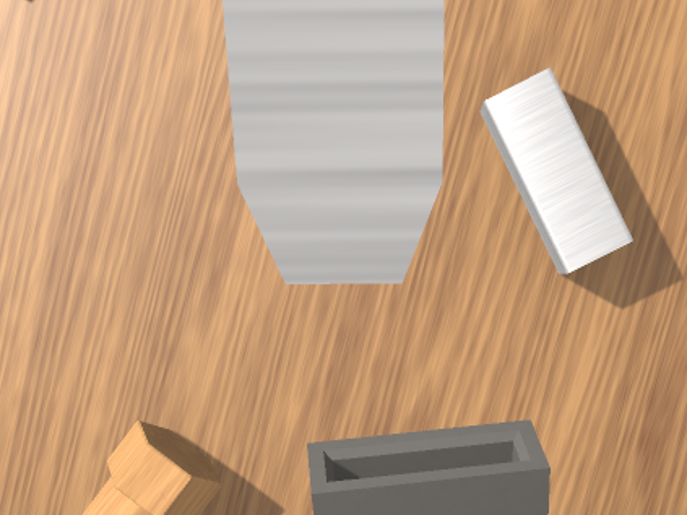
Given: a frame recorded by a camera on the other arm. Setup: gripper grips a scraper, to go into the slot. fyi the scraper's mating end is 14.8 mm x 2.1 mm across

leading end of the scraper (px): (344, 281)
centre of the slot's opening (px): (425, 455)
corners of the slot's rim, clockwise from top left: (331, 454), (513, 434), (521, 456), (334, 476)
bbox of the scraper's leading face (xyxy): [285, 277, 402, 284]
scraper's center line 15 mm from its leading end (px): (337, 80)
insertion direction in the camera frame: [0.04, 0.85, 0.53]
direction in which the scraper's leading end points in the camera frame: [0.01, 0.89, 0.46]
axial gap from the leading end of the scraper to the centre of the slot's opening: 17.1 mm
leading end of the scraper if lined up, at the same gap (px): (419, 274)
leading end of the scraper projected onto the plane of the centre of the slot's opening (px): (358, 462)

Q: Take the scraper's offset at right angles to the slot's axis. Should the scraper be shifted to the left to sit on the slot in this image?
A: No

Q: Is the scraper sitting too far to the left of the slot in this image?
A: Yes

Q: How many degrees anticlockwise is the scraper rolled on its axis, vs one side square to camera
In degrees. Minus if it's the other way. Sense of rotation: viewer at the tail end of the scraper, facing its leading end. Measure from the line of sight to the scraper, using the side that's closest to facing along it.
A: -3

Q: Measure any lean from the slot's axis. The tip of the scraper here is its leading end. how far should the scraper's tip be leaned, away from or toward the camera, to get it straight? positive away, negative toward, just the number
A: +5°

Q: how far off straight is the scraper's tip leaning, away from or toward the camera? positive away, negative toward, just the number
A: -5°

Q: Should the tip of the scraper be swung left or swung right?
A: It should be swung right.

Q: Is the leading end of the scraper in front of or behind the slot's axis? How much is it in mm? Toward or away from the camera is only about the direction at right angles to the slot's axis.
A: in front, 0.5 mm

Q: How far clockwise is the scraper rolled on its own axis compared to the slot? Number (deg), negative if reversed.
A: +7

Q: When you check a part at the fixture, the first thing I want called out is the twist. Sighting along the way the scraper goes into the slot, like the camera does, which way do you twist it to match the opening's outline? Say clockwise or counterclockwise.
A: counterclockwise
